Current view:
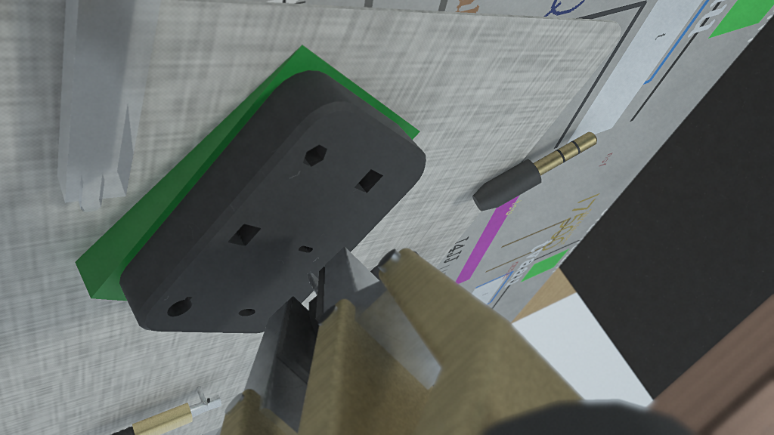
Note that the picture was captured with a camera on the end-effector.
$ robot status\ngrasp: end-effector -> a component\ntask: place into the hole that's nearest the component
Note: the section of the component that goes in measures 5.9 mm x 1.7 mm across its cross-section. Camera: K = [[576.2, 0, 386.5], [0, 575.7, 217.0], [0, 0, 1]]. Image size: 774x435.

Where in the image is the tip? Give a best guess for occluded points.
(310, 273)

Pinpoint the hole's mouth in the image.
(305, 249)

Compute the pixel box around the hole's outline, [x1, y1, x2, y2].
[298, 245, 313, 252]

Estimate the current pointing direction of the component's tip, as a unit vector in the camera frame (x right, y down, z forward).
[-0.50, -0.68, 0.53]

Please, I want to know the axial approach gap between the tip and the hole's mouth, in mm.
9 mm

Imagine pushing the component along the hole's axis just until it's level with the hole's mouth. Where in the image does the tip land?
(294, 250)

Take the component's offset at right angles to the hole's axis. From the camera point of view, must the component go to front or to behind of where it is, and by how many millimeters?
To behind, 3 mm

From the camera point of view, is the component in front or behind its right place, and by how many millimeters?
In front, 3 mm

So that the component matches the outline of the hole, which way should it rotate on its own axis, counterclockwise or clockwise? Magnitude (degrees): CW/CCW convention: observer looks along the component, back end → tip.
Counterclockwise, 8°

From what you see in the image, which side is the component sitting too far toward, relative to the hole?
The left

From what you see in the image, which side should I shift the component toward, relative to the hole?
The right

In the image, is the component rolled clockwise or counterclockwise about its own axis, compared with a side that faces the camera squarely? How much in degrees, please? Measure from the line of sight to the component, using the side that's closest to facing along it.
Counterclockwise, 19°

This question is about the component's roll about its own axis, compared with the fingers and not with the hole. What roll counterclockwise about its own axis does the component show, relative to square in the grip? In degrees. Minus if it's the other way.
+1
